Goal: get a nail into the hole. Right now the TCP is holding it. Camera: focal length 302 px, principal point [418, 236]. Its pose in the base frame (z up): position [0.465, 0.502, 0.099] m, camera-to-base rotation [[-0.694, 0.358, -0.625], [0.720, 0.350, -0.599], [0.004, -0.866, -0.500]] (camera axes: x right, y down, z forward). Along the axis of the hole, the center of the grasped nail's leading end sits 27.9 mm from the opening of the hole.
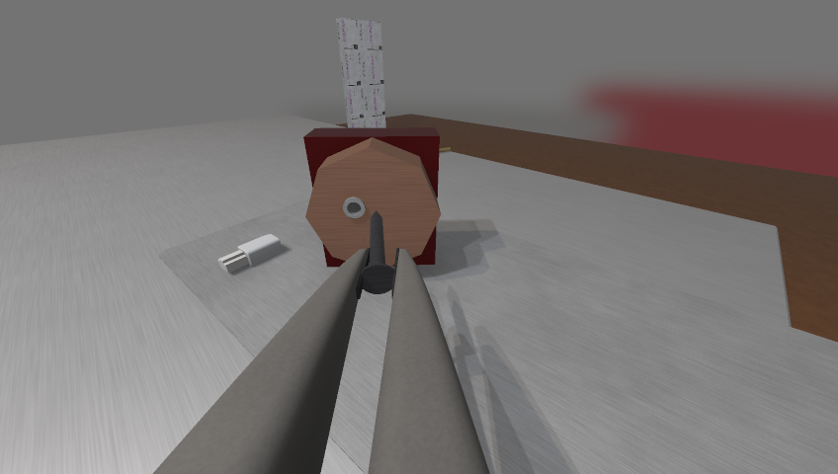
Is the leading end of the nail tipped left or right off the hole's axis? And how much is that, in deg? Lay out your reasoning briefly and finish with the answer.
Leading end at [376, 211]
50 mm back along its center line: [378, 277]
If it were straight, that would be at [365, 274]
The difference has a component of 13.0 px right
At about 2.96 px/mm, that's 13.0 / 2.96 = 4.4 mm
Its rear end leans asin(4.4 / 50) = 5° that way, so its leading end points left
Answer: left, 5°
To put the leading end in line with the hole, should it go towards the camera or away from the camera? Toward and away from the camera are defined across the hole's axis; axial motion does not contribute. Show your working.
Leading end at [376, 211], hole at [354, 208]
Gap along the axis ≈ 27.9 mm
Pushed straight in, it lands at [379, 190]
Its miss has a component of 24.4 px towards the camera
Scale that way ≈ 1.61 px/mm
Offset = 24.4 / 1.61 = 15.2 mm
Answer: away
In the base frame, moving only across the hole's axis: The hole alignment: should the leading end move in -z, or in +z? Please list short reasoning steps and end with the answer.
Move right ≈ -11.4 mm, along [-0.70, 0.65, -0.30]
Move away from the camera ≈ 15.1 mm, along [0.22, -0.21, -0.95]
z: -11.4 × -0.3 + 15.1 × -0.95 = -10.9 mm
Answer: -z
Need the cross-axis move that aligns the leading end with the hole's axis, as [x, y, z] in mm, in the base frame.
[11.2, -10.5, -11.0]
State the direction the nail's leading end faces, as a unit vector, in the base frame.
[-0.62, -0.78, 0.03]
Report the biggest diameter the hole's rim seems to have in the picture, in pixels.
14 px
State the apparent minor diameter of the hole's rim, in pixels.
12 px
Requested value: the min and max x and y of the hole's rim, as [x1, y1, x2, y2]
[347, 202, 360, 214]
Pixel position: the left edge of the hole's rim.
[347, 206]
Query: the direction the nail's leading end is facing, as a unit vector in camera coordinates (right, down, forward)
[-0.13, -0.52, 0.84]
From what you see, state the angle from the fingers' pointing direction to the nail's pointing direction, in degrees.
8°
